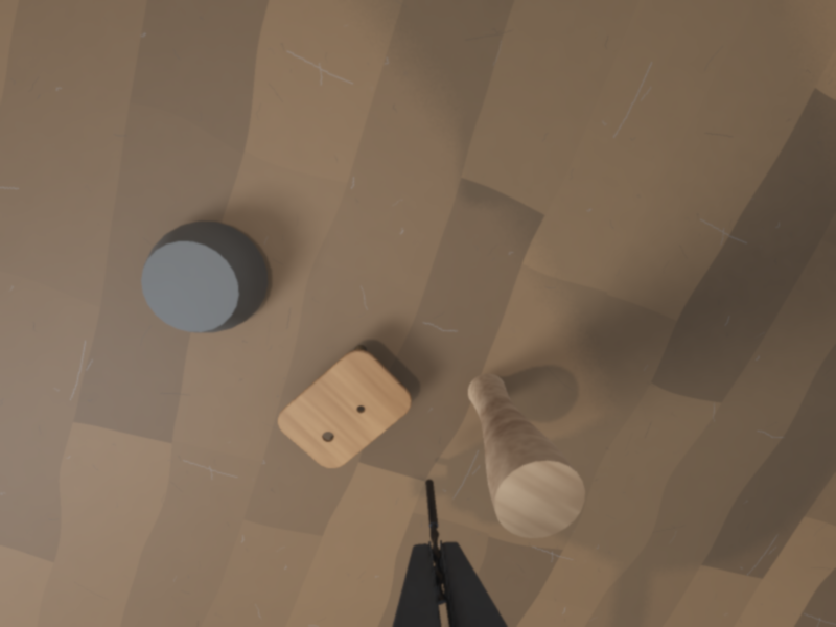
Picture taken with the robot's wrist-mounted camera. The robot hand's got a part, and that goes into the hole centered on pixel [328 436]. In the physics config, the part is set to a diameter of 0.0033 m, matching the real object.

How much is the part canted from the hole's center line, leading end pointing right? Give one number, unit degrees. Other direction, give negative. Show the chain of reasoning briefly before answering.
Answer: Leading end at (429, 482)
50 mm back along its center line: (440, 594)
If it were straight, that would be at (445, 591)
The difference has a component of 4.8 px left
At about 3.35 px/mm, that's 4.8 / 3.35 = 1.4 mm
Its rear end leans asin(1.4 / 50) = 2° that way, so its leading end points right
Answer: 2
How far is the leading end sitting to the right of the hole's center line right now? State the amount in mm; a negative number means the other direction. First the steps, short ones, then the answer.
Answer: Leading end at (429, 482), hole at (328, 436)
Gap along the axis ≈ 2.3 mm
Pushed straight in, it lands at (428, 478)
Its miss has a component of 101.3 px right
Scale that way ≈ 2.52 px/mm
Offset = 101.3 / 2.52 = 40.2 mm
Answer: 40.2
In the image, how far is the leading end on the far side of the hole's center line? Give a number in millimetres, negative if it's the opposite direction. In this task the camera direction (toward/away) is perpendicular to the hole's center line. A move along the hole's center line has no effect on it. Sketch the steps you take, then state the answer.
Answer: Leading end at (429, 482), hole at (328, 436)
Gap along the axis ≈ 2.3 mm
Pushed straight in, it lands at (428, 478)
Its miss has a component of 42.5 px to the far side
Scale that way ≈ 2.18 px/mm
Offset = 42.5 / 2.18 = 19.5 mm
Answer: 19.5
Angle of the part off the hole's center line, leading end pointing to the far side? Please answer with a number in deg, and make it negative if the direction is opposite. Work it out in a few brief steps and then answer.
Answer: Leading end at (429, 482)
50 mm back along its center line: (440, 594)
If it were straight, that would be at (445, 591)
The difference has a component of 3.3 px to the far side
At about 2.65 px/mm, that's 3.3 / 2.65 = 1.2 mm
Its rear end leans asin(1.2 / 50) = 1° that way, so its leading end points to the near side
Answer: -1
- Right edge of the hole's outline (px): (334, 436)
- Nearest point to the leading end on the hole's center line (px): (327, 440)
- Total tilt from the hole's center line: 2°
